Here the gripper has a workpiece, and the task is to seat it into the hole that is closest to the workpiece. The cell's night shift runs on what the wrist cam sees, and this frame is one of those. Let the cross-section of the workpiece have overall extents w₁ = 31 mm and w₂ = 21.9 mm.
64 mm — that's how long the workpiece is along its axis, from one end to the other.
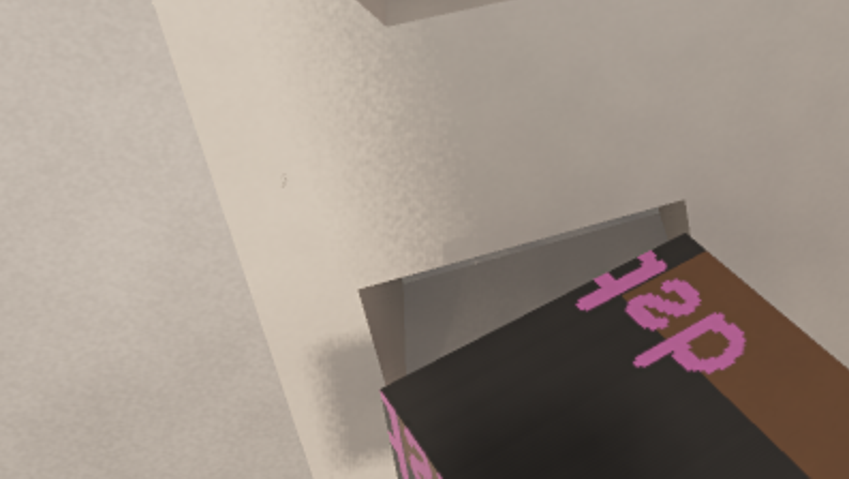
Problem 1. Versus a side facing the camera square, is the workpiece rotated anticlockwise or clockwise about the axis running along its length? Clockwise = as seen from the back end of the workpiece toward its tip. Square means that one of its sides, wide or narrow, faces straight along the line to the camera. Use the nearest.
Clockwise
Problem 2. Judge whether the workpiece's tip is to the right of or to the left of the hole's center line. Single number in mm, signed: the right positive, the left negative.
0
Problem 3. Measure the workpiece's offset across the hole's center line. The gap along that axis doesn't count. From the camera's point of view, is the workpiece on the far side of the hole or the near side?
The near side
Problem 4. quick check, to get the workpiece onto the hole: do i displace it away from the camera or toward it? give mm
away from the camera, 4 mm
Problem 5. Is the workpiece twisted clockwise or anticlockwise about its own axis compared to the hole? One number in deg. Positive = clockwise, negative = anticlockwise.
+3.6
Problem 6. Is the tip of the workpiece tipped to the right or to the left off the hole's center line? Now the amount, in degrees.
Left, 21.4°
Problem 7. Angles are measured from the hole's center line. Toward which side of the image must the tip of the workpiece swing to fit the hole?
Right
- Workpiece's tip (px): (555, 394)
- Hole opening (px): (546, 331)
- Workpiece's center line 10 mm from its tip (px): (609, 455)
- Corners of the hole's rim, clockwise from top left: (357, 289), (685, 199), (710, 368), (408, 464)
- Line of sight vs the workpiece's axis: 47.1°
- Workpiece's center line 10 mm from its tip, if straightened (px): (569, 475)
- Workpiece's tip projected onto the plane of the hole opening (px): (539, 299)
